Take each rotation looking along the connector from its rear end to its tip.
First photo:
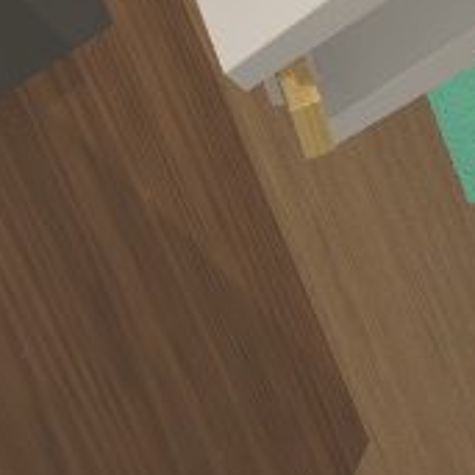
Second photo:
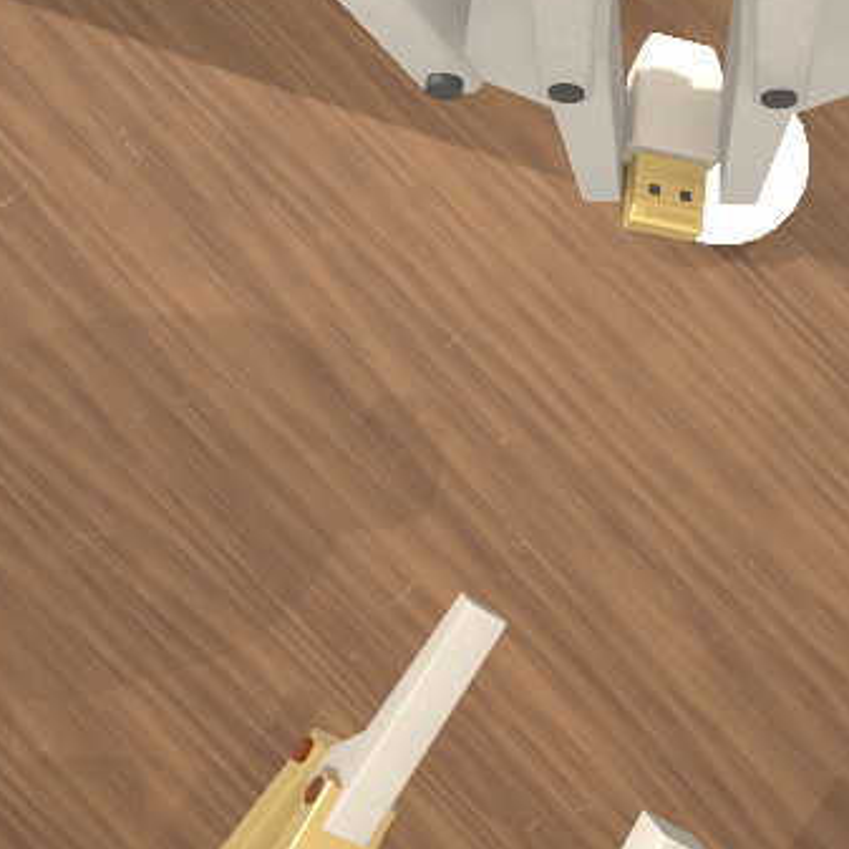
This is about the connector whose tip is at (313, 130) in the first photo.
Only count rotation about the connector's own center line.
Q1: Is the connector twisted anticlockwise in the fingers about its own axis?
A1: yes
